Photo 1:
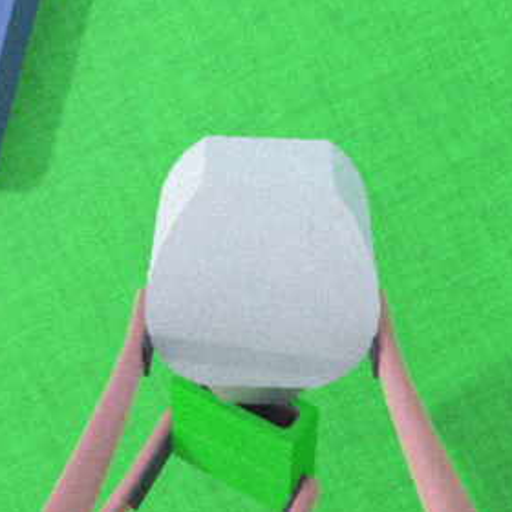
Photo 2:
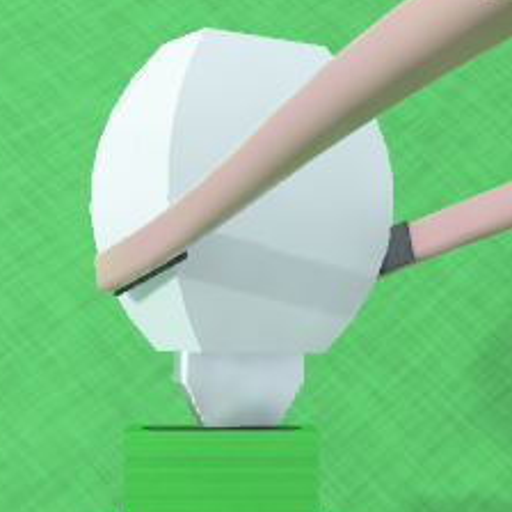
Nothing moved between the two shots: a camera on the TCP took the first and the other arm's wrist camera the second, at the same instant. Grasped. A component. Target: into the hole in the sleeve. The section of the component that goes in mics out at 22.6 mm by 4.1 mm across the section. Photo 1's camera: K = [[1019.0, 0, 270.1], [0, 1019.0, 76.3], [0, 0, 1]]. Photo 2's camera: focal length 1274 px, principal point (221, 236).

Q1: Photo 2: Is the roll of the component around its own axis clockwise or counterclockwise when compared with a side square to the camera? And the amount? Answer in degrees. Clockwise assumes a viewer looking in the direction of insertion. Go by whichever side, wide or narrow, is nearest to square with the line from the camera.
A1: 32.2 deg counterclockwise
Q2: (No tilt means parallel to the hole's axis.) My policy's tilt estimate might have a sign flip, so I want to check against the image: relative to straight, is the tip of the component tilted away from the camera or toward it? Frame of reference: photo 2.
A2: The tip is tilted toward the camera.
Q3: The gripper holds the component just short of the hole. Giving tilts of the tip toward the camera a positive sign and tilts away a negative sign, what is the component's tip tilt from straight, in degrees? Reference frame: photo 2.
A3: +1.8°
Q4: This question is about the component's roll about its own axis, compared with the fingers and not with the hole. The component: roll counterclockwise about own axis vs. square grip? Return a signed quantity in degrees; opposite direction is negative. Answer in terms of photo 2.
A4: 0.0
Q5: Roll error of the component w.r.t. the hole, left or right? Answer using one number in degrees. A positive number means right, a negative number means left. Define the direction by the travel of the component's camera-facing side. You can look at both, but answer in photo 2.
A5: 31.4
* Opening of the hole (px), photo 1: (243, 394)
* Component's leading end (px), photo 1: (255, 399)
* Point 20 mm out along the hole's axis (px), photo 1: (243, 324)
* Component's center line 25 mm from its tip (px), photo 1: (260, 308)
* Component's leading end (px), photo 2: (239, 425)
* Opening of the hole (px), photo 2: (221, 427)
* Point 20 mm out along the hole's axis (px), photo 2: (221, 298)
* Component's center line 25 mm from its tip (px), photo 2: (241, 264)
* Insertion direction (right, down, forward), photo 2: [0.00, 1.00, -0.05]
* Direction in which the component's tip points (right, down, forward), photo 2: [-0.01, 1.00, -0.08]
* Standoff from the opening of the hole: 0.3 mm
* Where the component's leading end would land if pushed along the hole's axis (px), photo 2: (239, 427)
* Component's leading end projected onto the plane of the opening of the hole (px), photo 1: (255, 400)
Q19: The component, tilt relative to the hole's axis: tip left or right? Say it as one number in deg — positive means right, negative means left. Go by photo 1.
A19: -1.5
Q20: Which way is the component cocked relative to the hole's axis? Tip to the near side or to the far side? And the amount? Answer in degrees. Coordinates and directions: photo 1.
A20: 1.2 deg to the near side
